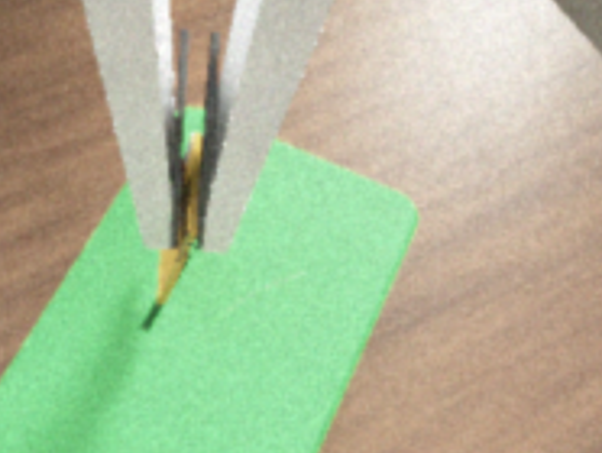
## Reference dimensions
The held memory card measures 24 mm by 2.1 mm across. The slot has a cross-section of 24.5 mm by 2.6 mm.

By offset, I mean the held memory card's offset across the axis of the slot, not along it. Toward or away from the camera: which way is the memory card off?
Away from the camera

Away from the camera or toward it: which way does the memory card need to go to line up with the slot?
toward

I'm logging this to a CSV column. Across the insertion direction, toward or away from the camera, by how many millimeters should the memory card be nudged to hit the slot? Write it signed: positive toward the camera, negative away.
4.6

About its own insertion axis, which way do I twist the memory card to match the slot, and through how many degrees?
Clockwise, through 23 degrees.

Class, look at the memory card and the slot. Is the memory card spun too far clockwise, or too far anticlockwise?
anticlockwise

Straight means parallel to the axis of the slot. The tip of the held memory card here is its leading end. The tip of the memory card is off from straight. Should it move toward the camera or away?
toward

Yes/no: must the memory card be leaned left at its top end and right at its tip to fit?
yes

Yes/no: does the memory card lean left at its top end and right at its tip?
no

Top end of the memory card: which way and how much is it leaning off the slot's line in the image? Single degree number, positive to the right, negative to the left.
10°
